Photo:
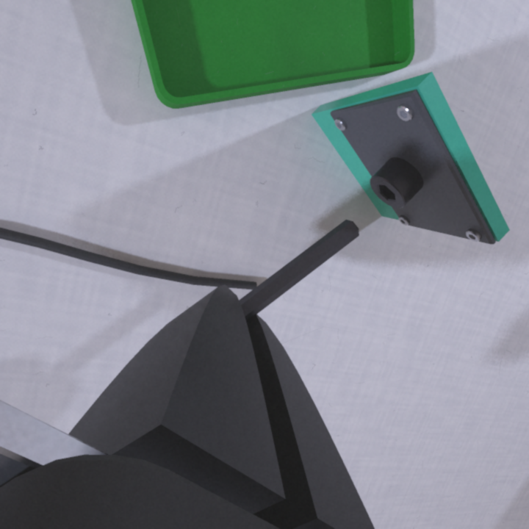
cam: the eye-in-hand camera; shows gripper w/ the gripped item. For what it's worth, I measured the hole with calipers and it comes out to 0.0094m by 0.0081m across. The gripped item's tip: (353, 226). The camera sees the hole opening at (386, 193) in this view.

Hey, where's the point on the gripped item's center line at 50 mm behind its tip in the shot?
(256, 300)
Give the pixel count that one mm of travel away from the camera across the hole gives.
1.0
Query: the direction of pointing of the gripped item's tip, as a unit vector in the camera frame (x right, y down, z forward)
[0.79, -0.59, 0.14]
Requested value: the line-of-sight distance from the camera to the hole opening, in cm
16.0 cm
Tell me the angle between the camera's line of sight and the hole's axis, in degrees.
66 deg
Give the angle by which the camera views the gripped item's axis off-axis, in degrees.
67 deg
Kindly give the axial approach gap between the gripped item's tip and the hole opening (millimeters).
20 mm
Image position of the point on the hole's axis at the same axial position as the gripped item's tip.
(353, 226)
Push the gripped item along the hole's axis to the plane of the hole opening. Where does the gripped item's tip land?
(386, 193)
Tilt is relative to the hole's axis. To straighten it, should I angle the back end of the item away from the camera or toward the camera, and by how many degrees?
Away from the camera, 6 degrees
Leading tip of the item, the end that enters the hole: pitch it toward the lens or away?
Toward the lens
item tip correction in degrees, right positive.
-8
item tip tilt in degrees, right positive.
8
